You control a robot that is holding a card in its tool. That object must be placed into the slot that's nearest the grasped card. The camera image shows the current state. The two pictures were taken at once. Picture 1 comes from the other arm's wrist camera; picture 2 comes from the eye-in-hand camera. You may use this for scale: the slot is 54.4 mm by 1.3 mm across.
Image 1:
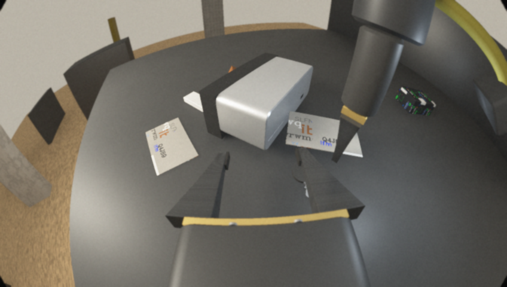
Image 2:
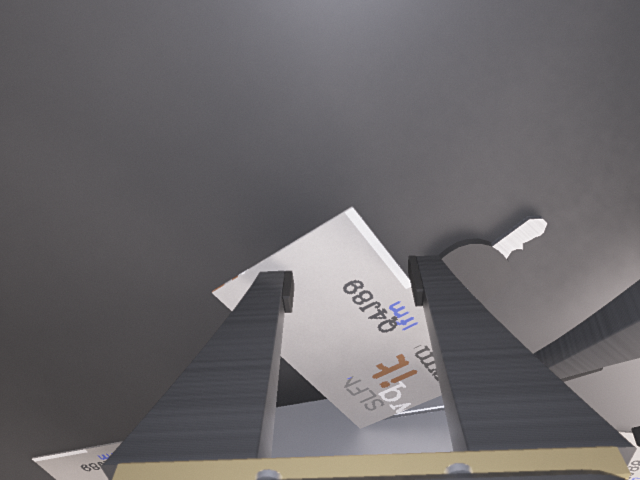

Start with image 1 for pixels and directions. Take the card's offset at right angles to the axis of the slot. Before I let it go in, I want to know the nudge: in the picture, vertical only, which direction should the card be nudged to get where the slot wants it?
Down
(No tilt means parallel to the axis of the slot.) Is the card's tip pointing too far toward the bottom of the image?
Yes
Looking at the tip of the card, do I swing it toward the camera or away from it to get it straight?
Away
